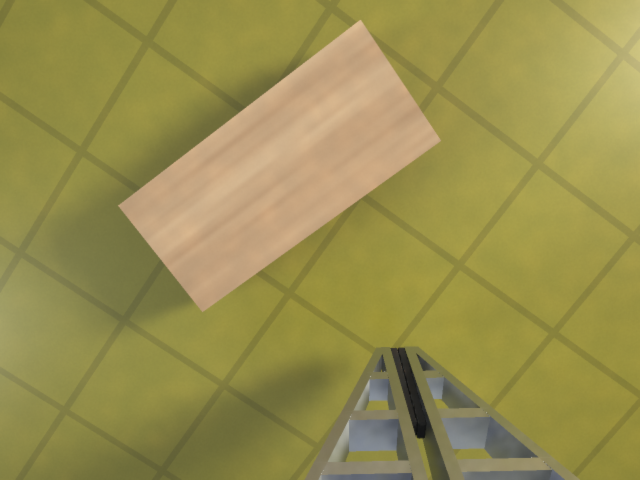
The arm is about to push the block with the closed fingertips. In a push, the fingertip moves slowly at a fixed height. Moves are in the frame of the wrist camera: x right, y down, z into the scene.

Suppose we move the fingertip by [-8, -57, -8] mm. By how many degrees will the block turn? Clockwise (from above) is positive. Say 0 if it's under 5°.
-20
